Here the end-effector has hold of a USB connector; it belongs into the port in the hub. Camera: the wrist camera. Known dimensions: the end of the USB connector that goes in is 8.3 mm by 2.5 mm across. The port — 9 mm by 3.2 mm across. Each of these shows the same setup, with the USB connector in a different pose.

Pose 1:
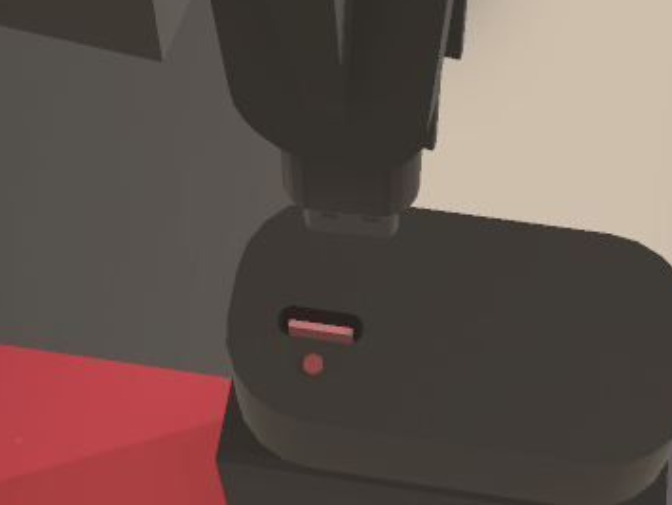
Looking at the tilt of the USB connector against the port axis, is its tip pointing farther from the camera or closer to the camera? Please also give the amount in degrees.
5.0° closer
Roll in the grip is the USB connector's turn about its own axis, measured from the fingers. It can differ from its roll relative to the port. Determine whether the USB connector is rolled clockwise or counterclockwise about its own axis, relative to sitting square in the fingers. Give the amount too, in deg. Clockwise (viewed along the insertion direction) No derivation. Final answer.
9.2° counterclockwise
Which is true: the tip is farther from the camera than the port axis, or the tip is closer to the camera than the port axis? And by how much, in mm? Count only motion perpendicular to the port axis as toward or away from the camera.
1 mm closer
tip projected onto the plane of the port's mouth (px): (354,331)
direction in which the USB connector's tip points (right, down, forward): [0.00, 0.62, 0.78]

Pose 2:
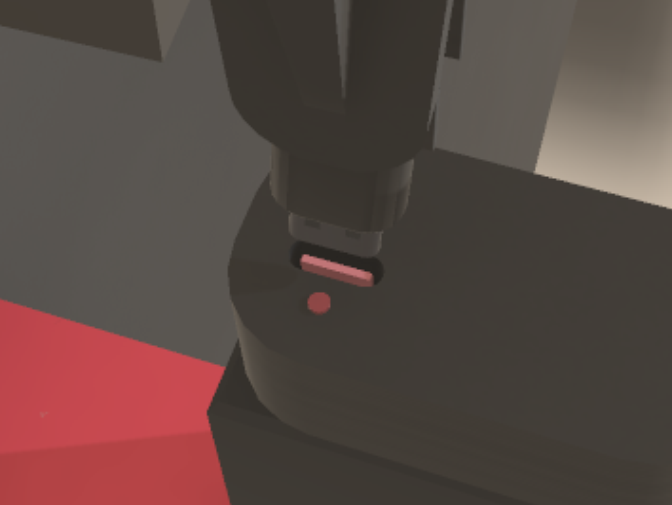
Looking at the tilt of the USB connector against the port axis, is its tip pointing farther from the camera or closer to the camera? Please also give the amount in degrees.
1.6° closer
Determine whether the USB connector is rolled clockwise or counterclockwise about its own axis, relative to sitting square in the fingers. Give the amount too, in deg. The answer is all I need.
0.2° clockwise
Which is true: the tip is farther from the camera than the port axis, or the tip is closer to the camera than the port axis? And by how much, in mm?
0 mm
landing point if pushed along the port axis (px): (336,259)
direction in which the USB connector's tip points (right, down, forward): [-0.06, 0.66, 0.75]

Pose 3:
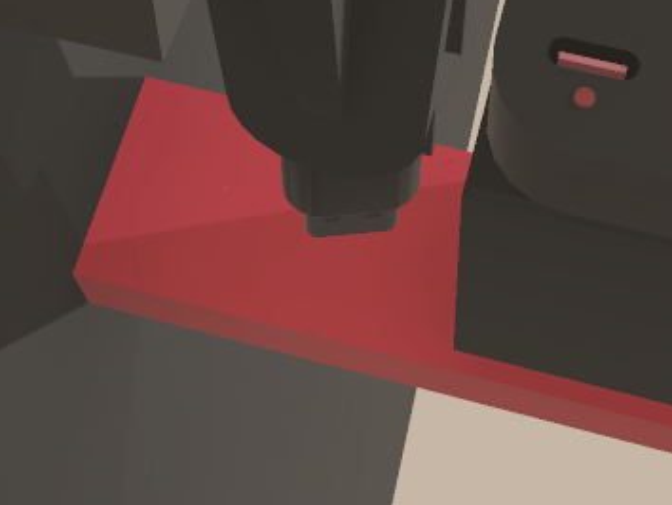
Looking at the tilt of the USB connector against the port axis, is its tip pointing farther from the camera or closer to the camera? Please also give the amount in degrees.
9.8° closer
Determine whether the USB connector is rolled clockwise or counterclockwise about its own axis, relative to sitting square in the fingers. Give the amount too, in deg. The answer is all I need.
21.6° counterclockwise
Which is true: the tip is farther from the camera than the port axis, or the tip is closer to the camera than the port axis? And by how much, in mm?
20 mm closer
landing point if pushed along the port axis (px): (352,237)
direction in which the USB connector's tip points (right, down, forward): [0.00, 0.62, 0.78]
